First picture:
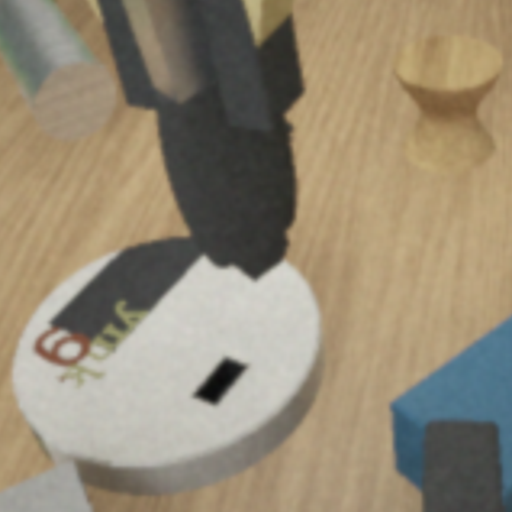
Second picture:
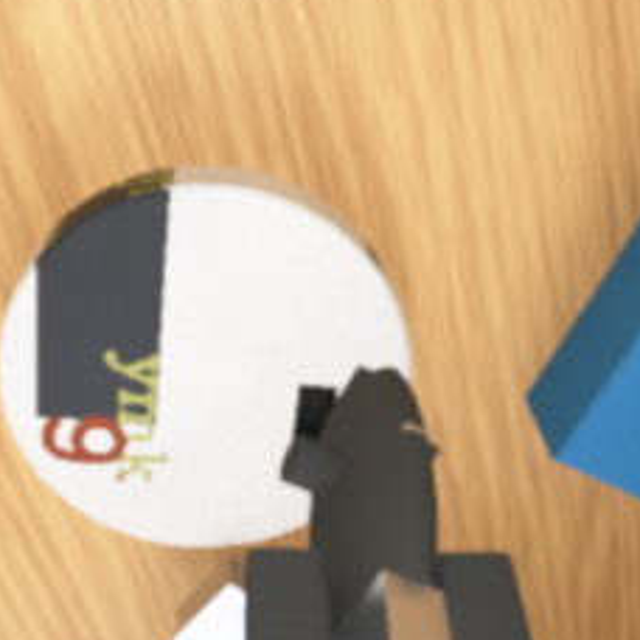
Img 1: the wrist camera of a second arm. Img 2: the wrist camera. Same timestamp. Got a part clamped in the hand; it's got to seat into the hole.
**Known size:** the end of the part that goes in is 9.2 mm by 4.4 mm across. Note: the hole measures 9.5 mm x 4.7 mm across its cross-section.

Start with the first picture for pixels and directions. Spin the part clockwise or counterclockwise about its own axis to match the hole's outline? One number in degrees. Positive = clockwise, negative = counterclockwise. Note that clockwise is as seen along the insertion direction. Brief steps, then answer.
Across its tip, its midline runs from (250,278) to (278,258)
Matched to the hole, that would run from (254,280) to (273,256)
So it's rolled about 20° clockwise
Answer: -20
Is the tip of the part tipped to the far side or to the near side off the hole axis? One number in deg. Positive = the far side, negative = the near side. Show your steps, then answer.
If it were straight, the part would be seen about 49° from end-on
It's seen about 47° from end-on
Its tail end leans 49 - 47 = 2° to the near side, so its tip points to the far side
Answer: 2
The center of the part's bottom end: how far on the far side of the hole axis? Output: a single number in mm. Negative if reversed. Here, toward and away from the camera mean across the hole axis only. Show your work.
The first picture: tip at (264,268), hole at (220,380)
The second picture: tip at (357,386), hole at (313,417)
Let g be the gap along the axis, d the offset away from the first picture's camera, and s the offset to the right in the first picture
s ≈ 10.9 mm
In the first picture it looks 15.7 mm out along the axis: 0.69 g + 0.72 d - 0.03 s = 15.7
In the second picture it looks -2.9 mm out along the axis: 0.53 g - 0.75 d - 0.41 s = -2.9
Solving: g = 14.6 mm, d = 8.2 mm
Answer: 8.2
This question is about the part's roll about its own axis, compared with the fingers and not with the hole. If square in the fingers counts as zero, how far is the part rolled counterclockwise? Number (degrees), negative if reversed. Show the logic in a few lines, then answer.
Across its tip, its midline runs from (250,278) to (278,258)
Square in the fingers, that would run from (255,280) to (272,255)
So it's rolled about 23° clockwise
Answer: -23
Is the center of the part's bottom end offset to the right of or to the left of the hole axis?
Right
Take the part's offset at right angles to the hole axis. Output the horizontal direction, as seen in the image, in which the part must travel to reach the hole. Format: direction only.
left
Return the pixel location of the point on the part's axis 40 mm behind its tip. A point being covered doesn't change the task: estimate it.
(202,62)
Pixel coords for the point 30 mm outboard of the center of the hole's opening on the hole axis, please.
(185,241)
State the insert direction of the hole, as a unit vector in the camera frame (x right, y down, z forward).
[0.03, 0.69, 0.72]
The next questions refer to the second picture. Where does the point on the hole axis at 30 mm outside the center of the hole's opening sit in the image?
(332,555)
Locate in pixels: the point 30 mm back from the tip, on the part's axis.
(373,563)
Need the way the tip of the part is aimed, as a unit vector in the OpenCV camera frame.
[0.03, -0.63, 0.78]
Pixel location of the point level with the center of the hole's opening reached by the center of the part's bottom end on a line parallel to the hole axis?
(345,330)
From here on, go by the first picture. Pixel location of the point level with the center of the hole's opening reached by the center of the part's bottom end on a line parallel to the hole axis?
(275,332)
